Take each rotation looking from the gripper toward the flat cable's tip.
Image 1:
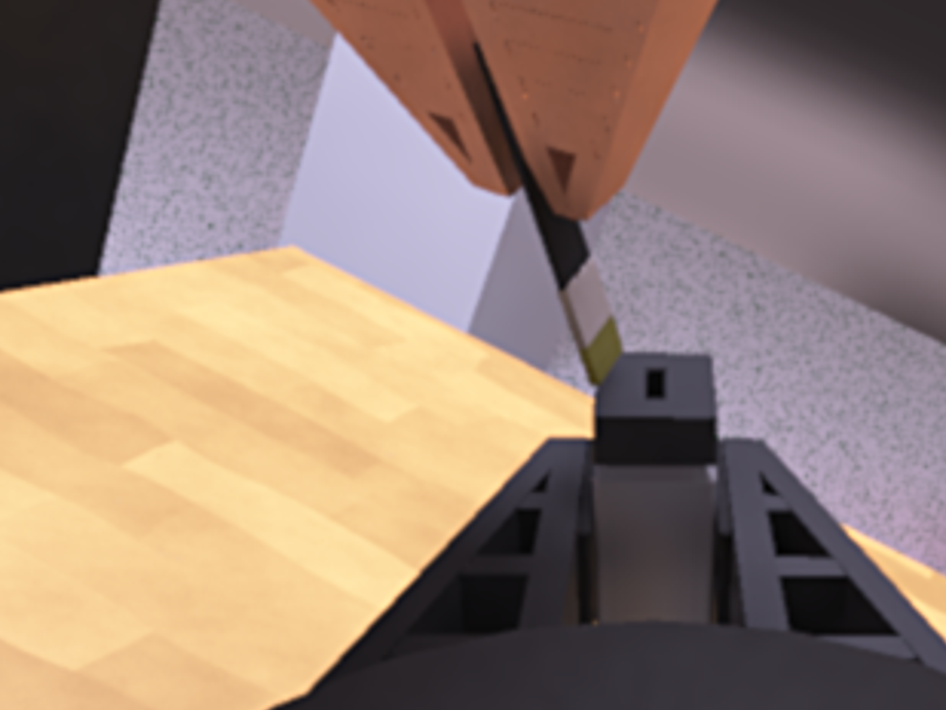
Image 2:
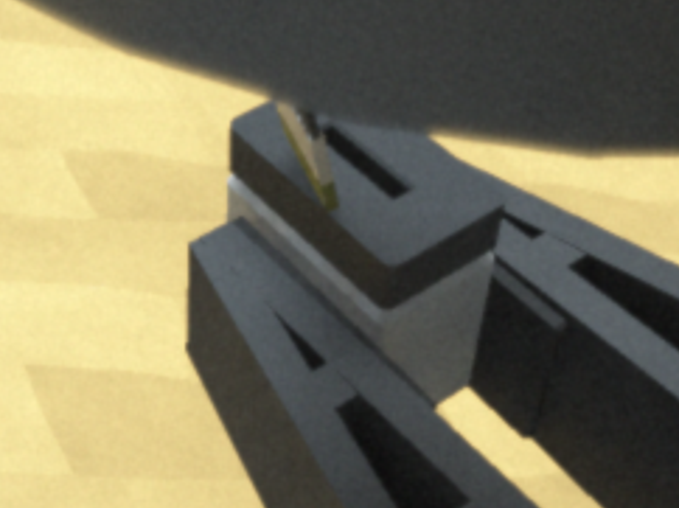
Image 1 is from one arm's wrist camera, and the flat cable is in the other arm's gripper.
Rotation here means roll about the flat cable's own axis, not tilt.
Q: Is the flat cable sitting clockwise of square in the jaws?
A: No
